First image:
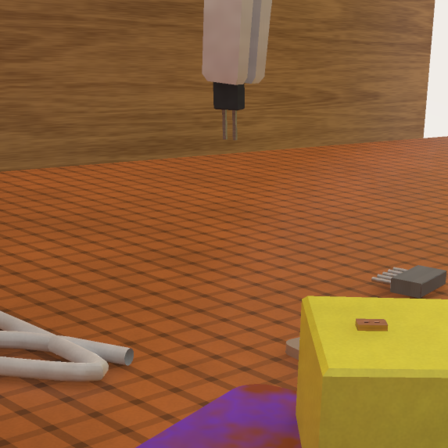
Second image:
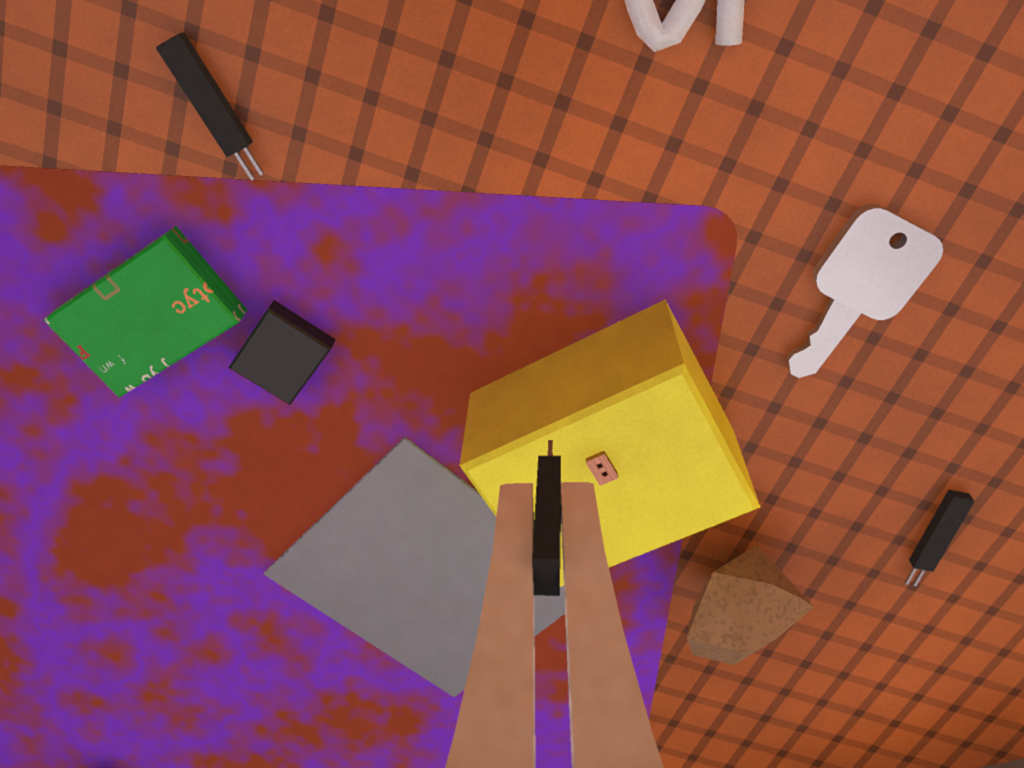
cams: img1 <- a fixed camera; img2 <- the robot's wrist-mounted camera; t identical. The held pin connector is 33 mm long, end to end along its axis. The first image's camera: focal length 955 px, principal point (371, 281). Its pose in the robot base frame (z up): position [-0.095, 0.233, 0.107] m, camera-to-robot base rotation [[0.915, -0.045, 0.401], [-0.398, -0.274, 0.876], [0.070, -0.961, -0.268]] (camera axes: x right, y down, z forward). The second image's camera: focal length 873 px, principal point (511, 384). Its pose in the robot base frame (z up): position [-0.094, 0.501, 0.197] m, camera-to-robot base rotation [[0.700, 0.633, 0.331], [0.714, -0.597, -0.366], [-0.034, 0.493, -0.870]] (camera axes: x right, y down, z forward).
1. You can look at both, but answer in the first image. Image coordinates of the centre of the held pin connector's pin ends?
(230, 139)
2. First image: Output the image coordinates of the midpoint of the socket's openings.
(371, 321)
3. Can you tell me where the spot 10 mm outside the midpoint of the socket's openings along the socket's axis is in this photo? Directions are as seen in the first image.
(374, 282)
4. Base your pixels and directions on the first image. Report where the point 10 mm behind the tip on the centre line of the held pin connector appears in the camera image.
(229, 95)
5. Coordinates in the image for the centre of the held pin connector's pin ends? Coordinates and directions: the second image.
(550, 448)
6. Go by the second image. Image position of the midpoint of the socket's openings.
(602, 470)
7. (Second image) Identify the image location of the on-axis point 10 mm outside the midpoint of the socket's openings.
(604, 497)
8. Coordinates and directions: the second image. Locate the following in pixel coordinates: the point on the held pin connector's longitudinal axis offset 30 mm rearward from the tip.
(546, 564)
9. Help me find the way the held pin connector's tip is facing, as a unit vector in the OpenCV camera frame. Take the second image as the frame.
[0.06, -0.45, 0.89]
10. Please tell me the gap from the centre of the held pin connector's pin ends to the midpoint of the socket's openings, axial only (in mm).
41.5 mm
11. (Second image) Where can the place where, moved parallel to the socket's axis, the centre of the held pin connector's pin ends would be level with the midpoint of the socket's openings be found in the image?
(549, 336)
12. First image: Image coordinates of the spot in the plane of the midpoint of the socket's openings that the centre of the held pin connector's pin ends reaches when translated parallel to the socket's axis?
(224, 311)
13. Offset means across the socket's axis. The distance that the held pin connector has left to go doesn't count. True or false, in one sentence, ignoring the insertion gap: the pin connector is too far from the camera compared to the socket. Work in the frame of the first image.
True, it is too far from the camera.
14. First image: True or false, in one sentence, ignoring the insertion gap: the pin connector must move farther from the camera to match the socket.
False, it must not move farther from the camera.
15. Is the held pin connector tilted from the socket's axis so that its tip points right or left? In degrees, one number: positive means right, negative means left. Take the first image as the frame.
+3
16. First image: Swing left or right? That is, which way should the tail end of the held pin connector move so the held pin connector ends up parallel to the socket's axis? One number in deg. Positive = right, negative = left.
+3
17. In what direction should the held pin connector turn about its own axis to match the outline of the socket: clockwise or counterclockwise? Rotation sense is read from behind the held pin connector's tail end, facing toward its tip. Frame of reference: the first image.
counterclockwise
